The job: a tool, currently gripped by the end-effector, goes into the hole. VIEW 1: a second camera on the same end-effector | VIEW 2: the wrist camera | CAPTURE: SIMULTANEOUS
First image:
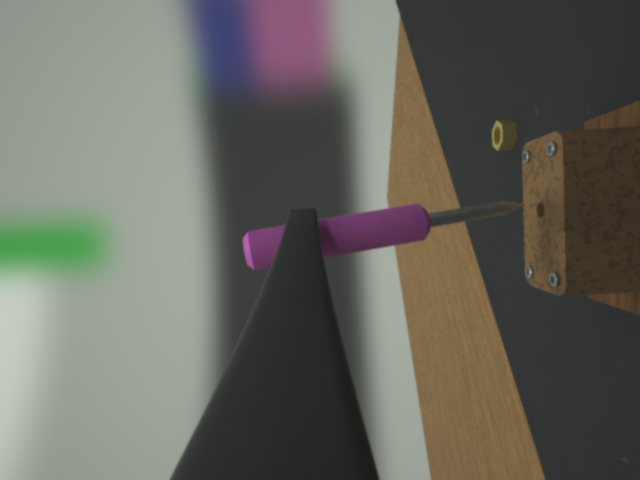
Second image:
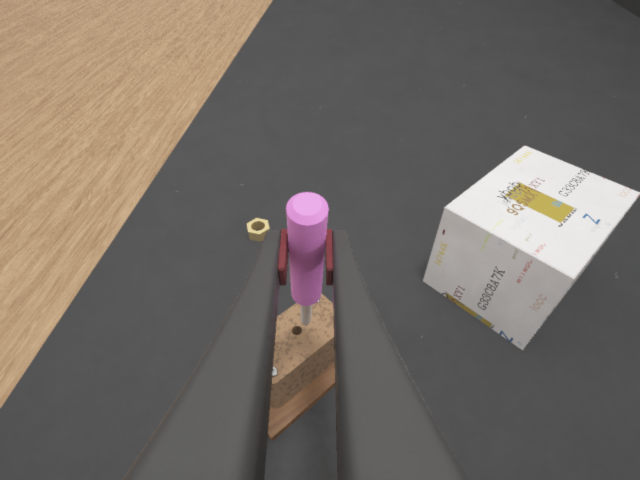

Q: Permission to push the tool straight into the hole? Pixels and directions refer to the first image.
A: No. Tilt the tool's tail end 6° up in the image and 10° away from the camera, pivoting on its tip. Shift the tool 2.3 mm down in the image and 4.9 mm away from the camera. Then push it straight in.
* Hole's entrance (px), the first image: (540, 210)
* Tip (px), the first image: (523, 204)
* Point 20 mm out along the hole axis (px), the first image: (483, 213)
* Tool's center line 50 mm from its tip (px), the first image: (385, 227)
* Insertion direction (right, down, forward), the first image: [1.00, -0.05, -0.06]
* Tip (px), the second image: (306, 325)
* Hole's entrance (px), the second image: (296, 330)
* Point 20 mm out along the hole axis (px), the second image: (295, 308)
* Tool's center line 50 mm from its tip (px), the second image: (306, 278)
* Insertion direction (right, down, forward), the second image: [0.00, 0.71, 0.71]
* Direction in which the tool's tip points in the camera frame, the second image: [-0.03, 0.55, 0.83]
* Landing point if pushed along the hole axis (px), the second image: (306, 334)
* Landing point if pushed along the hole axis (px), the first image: (547, 203)

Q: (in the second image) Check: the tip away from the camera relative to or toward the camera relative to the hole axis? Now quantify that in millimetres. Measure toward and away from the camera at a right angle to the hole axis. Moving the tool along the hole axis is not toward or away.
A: Toward, 2.6 mm

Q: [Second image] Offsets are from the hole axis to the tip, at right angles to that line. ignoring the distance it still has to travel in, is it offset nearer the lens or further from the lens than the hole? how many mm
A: nearer the lens, 2.6 mm
